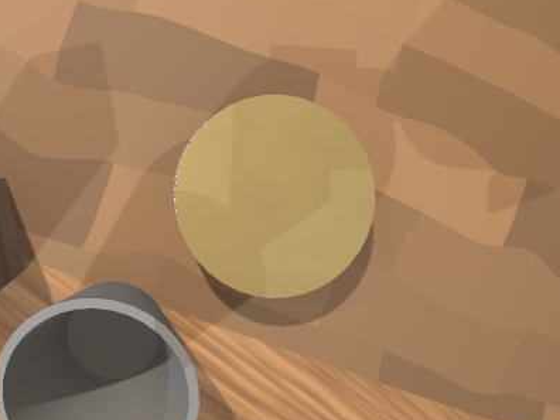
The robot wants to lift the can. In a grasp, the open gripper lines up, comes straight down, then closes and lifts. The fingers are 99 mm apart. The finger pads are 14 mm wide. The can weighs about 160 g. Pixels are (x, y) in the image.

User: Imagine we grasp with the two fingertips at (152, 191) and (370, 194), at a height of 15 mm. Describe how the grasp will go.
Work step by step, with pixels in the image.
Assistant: Way in: clear.
The fingers overlap it by 20 mm from their tips.
Width at the pads: 84 mm
Once gripped, the pads press on it head-on.
Weight: about 160 g
Center of mass: (270, 195), 2 mm horizontally from the middle of where it's gripped
The pads can hold that.
Answer: It's held firmly, and lifts cleanly.
